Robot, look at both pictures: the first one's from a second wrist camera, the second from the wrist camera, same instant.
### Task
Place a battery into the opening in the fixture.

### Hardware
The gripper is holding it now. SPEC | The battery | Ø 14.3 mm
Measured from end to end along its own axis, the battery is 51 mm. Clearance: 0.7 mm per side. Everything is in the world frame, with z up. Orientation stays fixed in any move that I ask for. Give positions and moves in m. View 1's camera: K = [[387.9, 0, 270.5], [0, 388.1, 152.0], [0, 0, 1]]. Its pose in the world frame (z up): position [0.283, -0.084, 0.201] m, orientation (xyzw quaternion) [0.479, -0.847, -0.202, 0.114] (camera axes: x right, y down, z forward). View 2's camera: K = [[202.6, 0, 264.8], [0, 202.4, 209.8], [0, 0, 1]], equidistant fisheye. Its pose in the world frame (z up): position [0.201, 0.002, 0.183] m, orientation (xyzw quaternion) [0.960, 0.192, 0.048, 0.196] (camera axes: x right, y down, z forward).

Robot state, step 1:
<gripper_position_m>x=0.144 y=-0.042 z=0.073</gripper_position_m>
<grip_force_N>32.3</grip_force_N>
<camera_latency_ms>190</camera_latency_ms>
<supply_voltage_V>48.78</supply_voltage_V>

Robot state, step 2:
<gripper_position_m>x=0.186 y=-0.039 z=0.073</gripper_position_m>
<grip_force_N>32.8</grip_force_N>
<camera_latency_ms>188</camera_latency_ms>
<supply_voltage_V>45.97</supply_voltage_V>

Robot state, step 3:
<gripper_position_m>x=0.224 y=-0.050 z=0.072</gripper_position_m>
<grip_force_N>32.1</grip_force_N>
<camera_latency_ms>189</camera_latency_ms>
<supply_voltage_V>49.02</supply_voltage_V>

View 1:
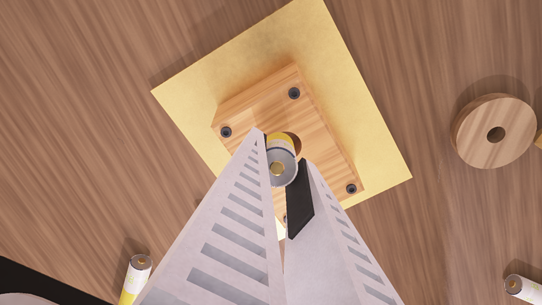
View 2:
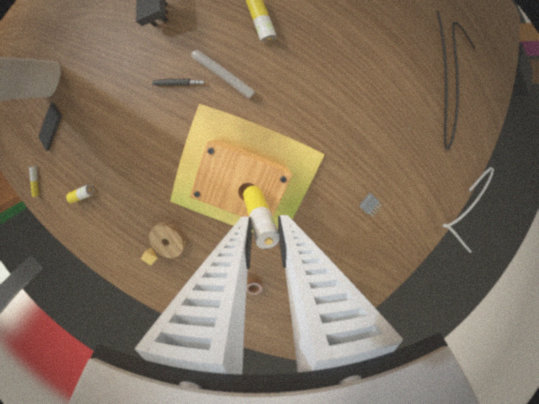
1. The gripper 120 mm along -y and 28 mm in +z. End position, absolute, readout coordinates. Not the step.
x=0.224 y=-0.170 z=0.100

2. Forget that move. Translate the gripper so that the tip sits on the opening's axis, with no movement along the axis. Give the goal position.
x=0.220 y=-0.052 z=0.072
